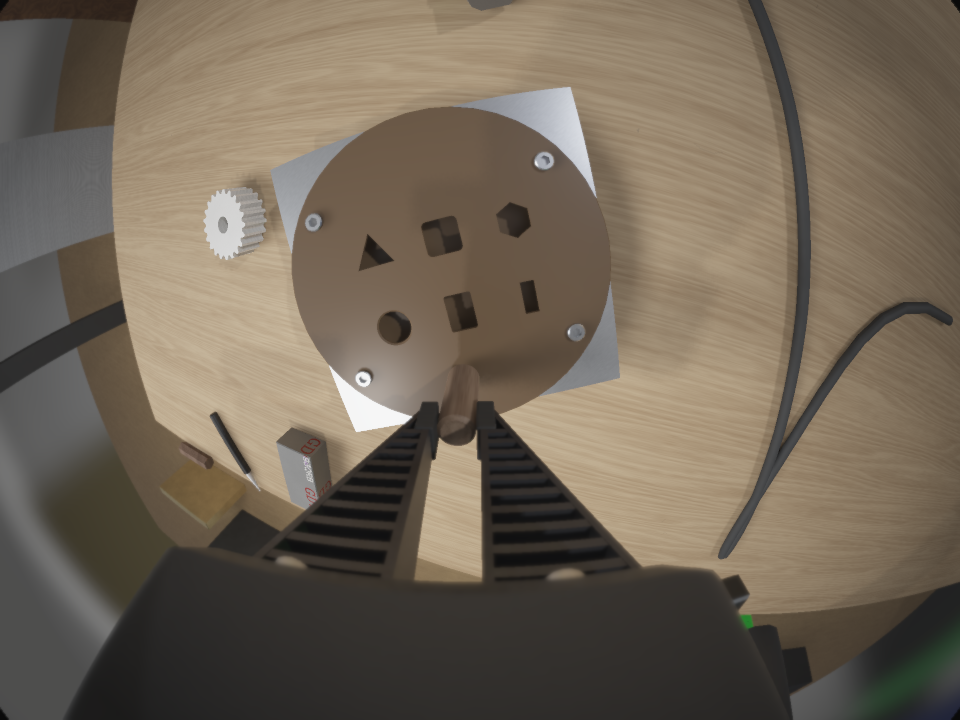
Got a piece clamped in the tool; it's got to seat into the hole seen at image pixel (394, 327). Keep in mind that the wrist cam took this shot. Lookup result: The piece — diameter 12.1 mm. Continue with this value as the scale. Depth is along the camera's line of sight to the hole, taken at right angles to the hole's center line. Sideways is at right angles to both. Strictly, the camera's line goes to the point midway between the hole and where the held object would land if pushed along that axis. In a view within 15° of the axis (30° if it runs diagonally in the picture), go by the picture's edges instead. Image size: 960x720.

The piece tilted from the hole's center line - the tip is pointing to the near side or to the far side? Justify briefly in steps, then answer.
Tip at (463,376)
30 mm back along its center line: (457,422)
If it were straight, that would be at (460,416)
The difference has a component of 6.9 px to the far side
At about 2.76 px/mm, that's 6.9 / 2.76 = 2.5 mm
Its tail end leans asin(2.5 / 30) = 5° that way, so its tip points to the near side
Answer: Near side
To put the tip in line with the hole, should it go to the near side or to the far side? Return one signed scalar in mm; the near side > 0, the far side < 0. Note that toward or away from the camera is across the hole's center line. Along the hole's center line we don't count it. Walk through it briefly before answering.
Tip at (463,376), hole at (394,327)
Gap along the axis ≈ 1.5 mm
Pushed straight in, it lands at (464,375)
Its miss has a component of 21.6 px to the far side
Scale that way ≈ 2.44 px/mm
Offset = 21.6 / 2.44 = 8.9 mm
Answer: 8.9
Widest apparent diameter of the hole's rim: 33 px
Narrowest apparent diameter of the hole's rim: 31 px
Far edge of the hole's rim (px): (390,342)
